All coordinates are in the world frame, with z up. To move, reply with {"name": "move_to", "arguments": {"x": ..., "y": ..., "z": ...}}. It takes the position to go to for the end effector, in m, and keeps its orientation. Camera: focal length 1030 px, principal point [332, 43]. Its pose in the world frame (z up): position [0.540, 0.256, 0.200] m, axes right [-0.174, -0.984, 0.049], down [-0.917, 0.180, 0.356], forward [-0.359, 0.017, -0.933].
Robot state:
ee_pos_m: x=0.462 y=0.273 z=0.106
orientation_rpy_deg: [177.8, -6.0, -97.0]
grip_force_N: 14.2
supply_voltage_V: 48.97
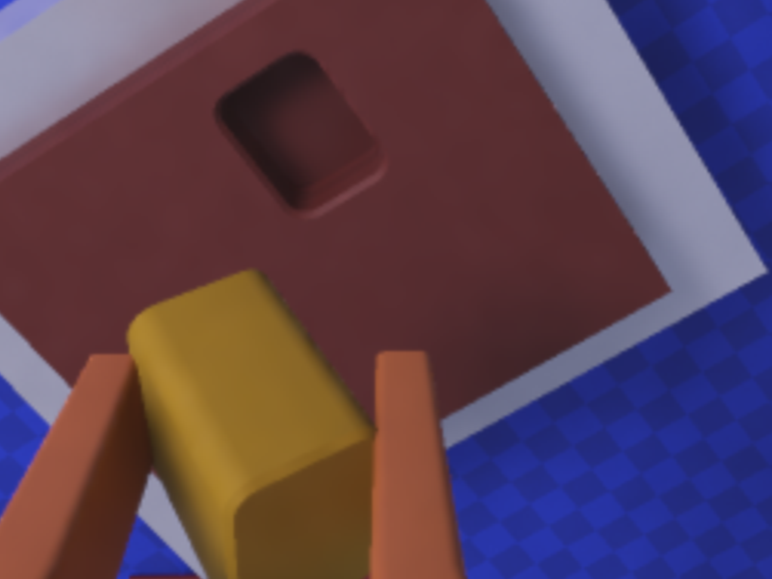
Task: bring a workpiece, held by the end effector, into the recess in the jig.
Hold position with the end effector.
{"name": "move_to", "arguments": {"x": 0.462, "y": 0.273, "z": 0.106}}
